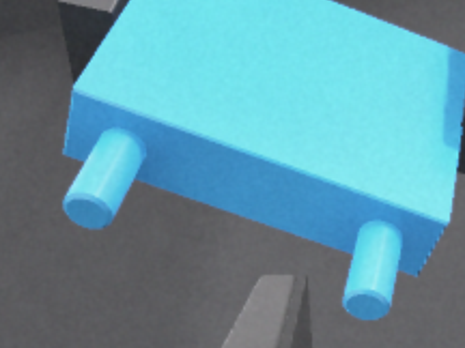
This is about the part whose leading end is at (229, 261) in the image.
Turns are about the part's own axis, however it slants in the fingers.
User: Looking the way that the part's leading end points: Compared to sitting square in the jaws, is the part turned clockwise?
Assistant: No

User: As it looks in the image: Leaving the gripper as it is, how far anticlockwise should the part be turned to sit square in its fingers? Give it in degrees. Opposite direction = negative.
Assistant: 11.2

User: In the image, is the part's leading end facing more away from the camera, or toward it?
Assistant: Toward
